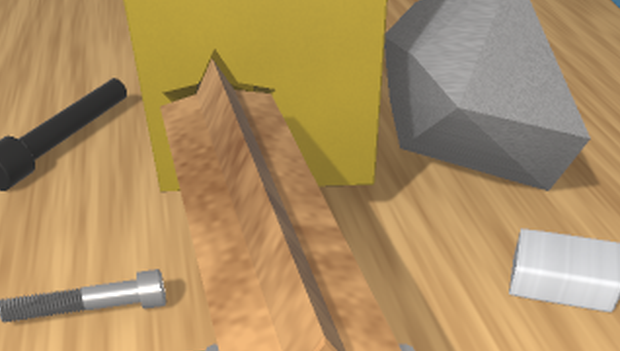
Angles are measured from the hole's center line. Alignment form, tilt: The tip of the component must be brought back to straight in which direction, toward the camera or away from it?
The tip must be brought back 2° toward the camera.
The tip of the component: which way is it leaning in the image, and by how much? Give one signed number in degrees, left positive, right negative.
12°
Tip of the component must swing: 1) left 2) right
2
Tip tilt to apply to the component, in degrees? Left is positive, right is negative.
-12°
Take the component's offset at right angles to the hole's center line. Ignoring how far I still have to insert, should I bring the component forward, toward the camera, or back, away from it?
I should bring it back.
